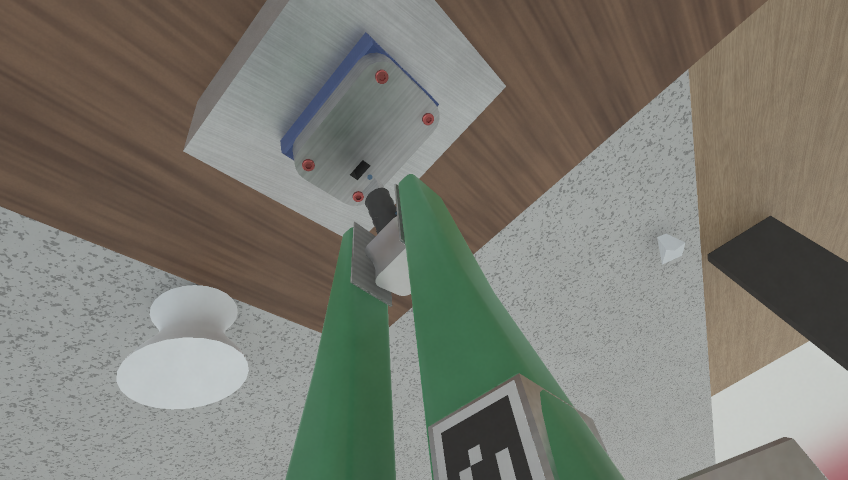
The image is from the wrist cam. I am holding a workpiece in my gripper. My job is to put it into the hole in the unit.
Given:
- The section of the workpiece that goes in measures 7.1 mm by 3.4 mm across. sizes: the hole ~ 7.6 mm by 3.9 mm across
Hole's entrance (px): (360, 170)
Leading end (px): (371, 186)
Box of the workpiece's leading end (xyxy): [362, 177, 381, 195]
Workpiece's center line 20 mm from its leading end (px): (386, 219)
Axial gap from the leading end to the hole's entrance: 6.6 mm
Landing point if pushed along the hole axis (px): (368, 177)
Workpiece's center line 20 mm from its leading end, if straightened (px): (384, 217)
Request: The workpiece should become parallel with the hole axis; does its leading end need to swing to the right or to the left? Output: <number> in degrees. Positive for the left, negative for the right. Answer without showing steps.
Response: -1
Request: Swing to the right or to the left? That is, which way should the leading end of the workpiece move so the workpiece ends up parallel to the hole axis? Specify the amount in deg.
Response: Right, 1 deg
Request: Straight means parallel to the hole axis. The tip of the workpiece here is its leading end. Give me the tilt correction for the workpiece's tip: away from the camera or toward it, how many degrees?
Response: Away from the camera, 3°
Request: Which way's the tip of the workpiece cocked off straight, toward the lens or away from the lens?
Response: Toward
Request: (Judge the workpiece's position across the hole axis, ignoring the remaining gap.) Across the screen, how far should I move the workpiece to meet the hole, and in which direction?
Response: 1.7 mm to the left
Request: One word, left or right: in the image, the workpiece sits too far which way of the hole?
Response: right
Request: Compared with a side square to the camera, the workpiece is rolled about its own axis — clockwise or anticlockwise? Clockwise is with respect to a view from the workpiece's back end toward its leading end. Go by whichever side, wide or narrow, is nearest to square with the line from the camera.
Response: Anticlockwise
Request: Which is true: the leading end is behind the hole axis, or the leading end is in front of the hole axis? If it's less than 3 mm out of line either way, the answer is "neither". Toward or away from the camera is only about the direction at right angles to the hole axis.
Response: Behind
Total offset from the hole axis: 4.5 mm
